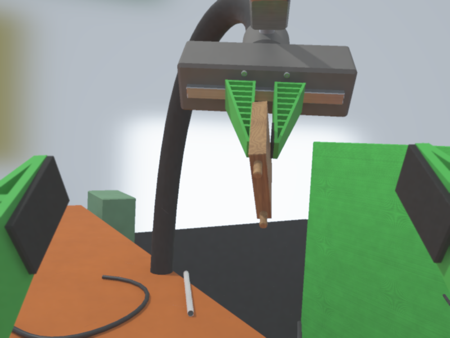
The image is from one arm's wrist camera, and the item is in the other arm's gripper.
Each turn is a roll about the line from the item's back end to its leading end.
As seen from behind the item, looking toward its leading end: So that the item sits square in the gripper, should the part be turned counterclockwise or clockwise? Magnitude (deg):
8° counterclockwise
